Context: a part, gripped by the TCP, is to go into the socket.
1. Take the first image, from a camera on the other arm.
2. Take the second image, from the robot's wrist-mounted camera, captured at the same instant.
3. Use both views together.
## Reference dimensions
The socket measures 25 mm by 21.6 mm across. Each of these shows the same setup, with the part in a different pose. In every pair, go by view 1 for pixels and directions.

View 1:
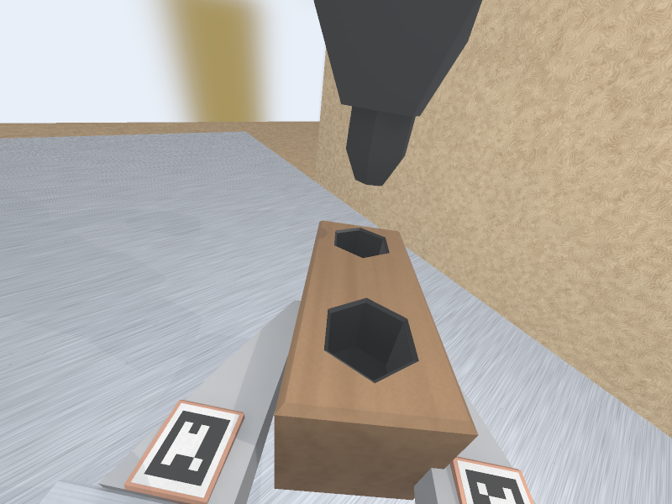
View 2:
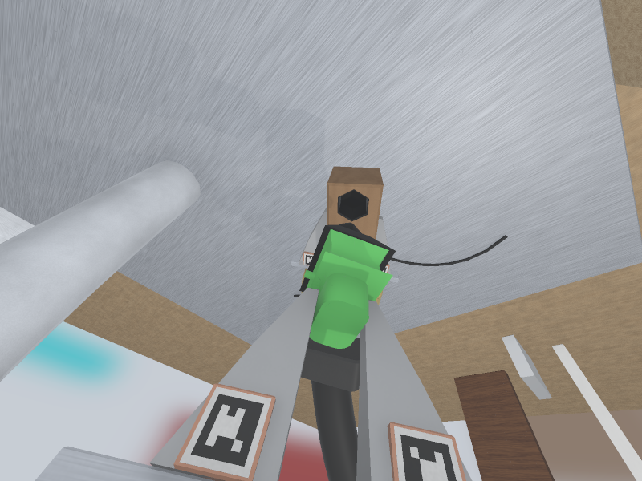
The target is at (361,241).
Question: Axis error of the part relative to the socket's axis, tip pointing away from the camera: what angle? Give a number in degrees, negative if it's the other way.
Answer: 0
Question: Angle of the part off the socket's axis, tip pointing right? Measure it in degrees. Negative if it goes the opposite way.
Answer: 0

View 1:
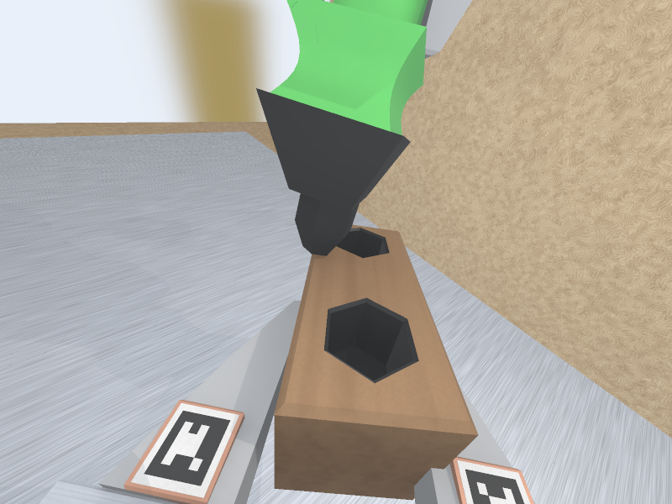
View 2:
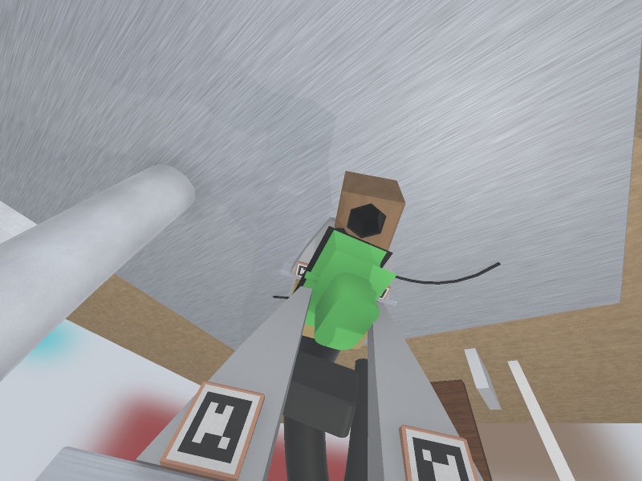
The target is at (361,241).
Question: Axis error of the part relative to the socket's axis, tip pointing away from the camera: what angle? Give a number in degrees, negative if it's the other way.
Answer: -5
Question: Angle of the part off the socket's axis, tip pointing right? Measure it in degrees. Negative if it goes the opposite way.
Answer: -8
